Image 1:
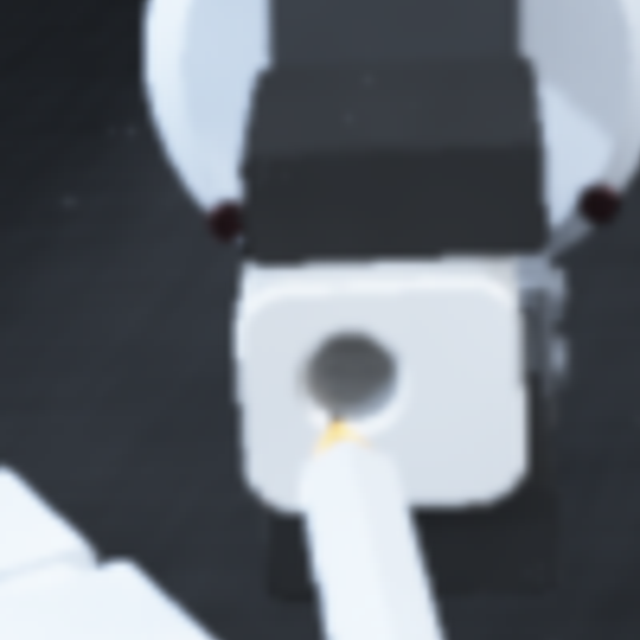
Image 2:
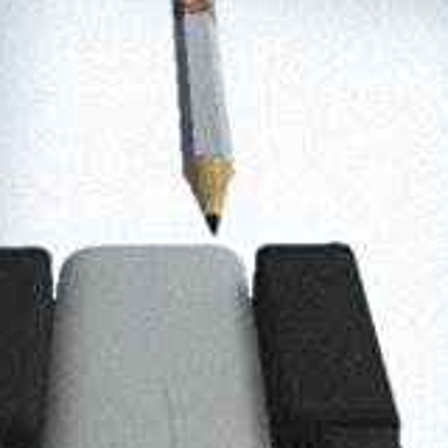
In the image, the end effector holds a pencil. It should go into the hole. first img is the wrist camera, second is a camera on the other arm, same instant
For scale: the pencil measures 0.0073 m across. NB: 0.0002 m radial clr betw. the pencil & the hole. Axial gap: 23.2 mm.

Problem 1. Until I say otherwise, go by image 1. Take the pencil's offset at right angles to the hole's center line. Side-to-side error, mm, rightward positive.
-1.2 mm
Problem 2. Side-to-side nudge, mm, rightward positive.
1.2 mm
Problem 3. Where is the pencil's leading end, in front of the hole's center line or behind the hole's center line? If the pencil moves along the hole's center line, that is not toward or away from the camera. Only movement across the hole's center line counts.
in front
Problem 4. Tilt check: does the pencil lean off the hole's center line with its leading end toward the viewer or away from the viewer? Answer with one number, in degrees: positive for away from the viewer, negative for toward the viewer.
0
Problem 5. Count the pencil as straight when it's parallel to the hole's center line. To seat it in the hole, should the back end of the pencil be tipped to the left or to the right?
left
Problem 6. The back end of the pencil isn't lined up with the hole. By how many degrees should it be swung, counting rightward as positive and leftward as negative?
-6°
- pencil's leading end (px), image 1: (334, 420)
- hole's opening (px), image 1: (352, 383)
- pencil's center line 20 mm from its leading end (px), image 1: (359, 533)
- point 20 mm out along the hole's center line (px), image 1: (347, 482)
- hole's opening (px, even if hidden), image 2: (167, 354)
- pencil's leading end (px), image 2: (214, 236)
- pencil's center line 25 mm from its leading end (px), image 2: (203, 119)
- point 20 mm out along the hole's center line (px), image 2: (163, 247)
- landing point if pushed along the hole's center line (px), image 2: (227, 357)
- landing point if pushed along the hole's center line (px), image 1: (341, 309)
